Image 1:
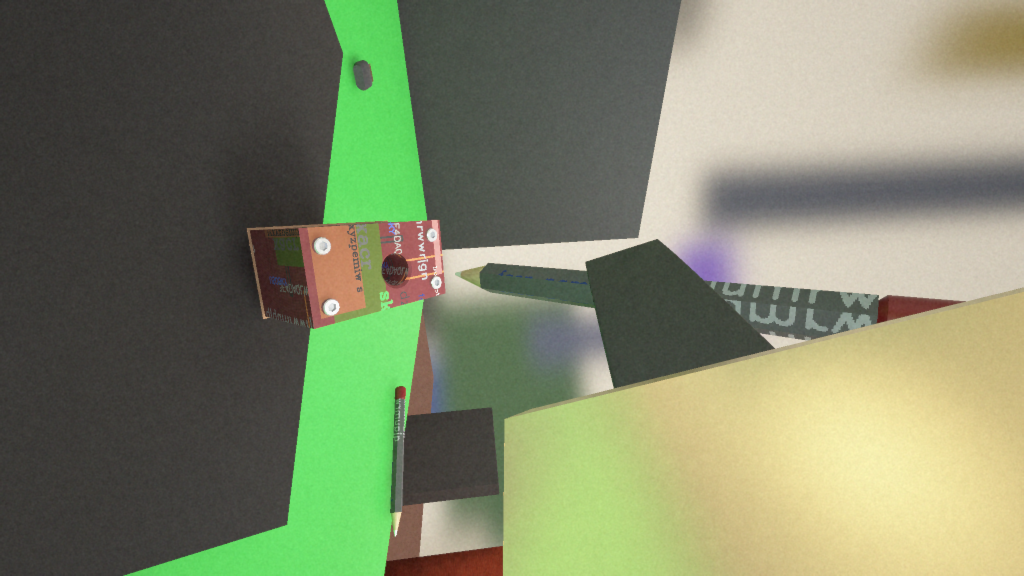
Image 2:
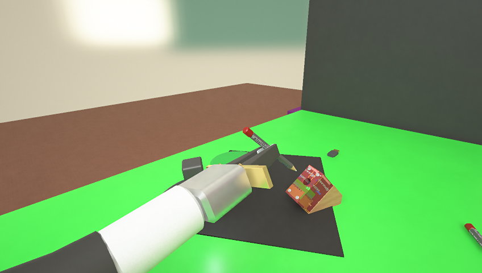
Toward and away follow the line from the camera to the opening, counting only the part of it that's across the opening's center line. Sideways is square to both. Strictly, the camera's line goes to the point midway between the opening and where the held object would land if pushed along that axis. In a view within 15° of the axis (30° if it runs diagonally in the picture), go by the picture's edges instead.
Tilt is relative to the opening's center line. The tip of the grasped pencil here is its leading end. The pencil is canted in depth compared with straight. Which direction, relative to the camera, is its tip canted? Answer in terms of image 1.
Away from the camera
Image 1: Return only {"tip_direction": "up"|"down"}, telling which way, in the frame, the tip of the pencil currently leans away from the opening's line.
{"tip_direction": "up"}
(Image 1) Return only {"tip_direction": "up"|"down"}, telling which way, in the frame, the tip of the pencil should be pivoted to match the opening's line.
{"tip_direction": "down"}
